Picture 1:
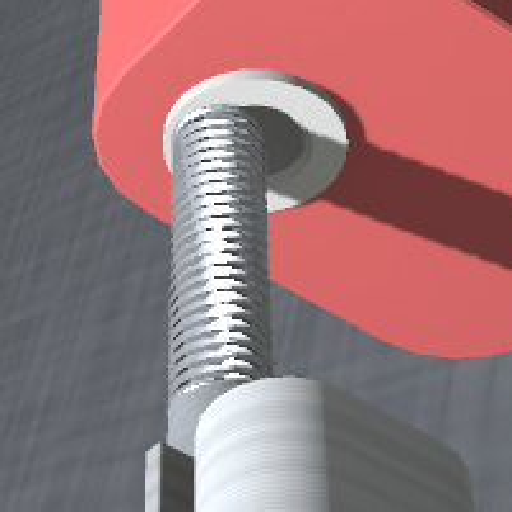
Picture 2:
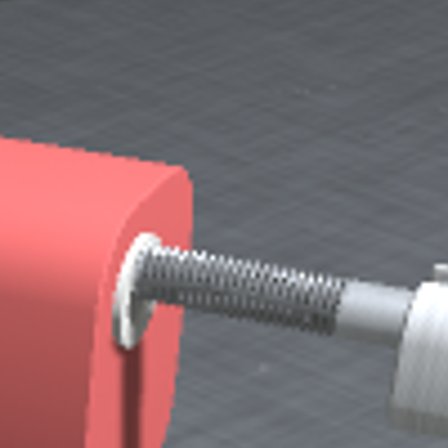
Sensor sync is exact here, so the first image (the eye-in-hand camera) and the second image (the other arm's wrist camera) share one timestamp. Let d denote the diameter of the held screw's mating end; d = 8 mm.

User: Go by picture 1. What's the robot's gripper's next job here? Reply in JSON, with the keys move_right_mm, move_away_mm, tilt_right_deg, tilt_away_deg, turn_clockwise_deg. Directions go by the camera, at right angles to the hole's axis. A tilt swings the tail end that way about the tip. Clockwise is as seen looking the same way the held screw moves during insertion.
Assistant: {"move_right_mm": 3.1, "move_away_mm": 1.5, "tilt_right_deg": 0, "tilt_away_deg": 0, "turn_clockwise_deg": 0}
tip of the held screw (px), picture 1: (218, 136)
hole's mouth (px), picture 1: (255, 147)
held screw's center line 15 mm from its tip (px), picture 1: (219, 269)
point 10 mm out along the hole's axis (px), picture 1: (257, 234)
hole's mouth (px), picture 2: (141, 291)
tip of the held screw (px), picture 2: (142, 271)
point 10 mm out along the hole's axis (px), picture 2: (209, 304)
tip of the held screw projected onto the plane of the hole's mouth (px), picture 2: (141, 271)
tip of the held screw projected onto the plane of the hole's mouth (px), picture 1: (218, 135)
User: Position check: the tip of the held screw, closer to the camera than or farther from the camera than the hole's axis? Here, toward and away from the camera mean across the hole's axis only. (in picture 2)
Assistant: closer
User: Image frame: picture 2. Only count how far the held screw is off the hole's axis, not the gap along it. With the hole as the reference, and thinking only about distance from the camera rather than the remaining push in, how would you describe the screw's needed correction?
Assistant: Further from the camera
